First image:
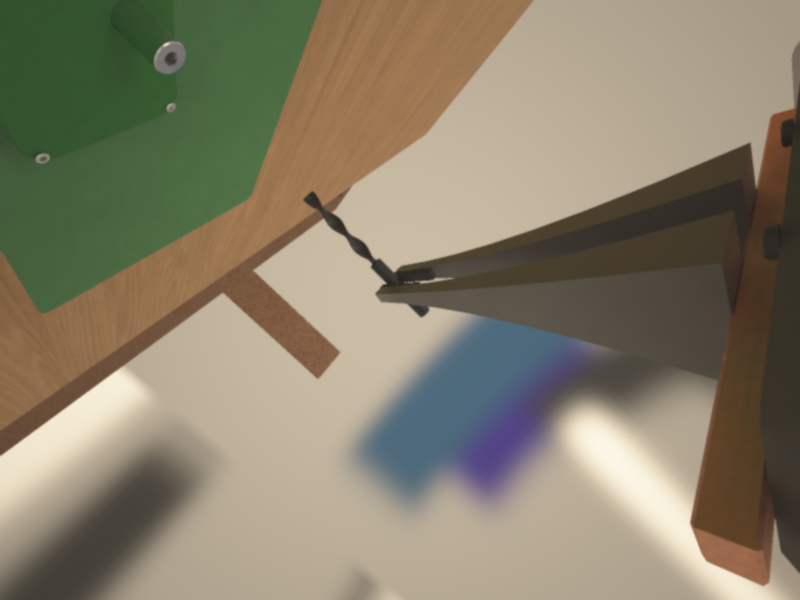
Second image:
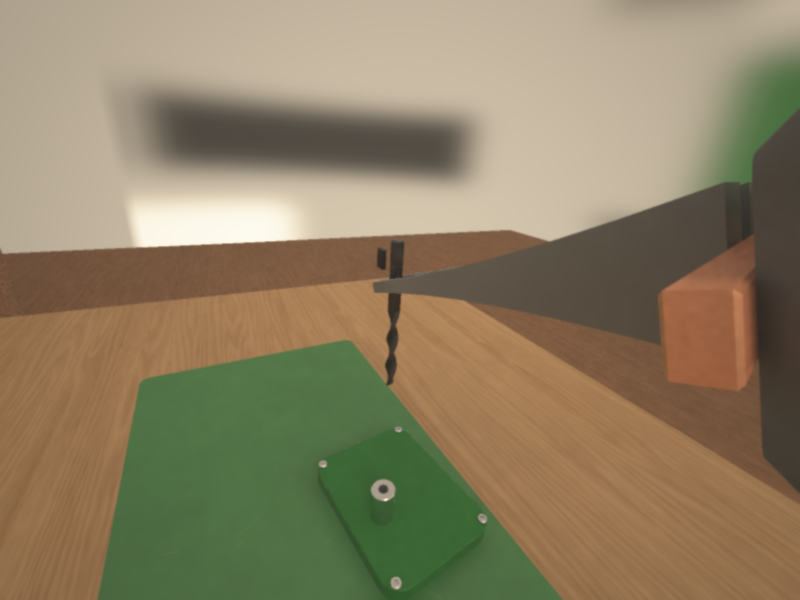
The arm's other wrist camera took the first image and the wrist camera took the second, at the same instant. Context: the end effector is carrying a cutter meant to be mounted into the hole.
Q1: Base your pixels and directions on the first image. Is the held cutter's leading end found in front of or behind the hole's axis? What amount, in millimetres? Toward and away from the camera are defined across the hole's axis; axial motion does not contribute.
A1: 0.1 mm in front
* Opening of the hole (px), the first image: (171, 59)
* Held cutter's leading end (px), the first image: (307, 195)
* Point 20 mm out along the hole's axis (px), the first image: (211, 99)
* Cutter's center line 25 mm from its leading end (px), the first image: (351, 239)
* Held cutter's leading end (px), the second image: (389, 382)
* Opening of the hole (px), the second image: (383, 489)
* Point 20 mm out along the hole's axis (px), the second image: (385, 462)
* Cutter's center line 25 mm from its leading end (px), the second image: (392, 336)
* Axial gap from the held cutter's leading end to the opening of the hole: 70.7 mm
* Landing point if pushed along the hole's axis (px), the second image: (383, 489)
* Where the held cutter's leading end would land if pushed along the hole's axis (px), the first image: (171, 58)
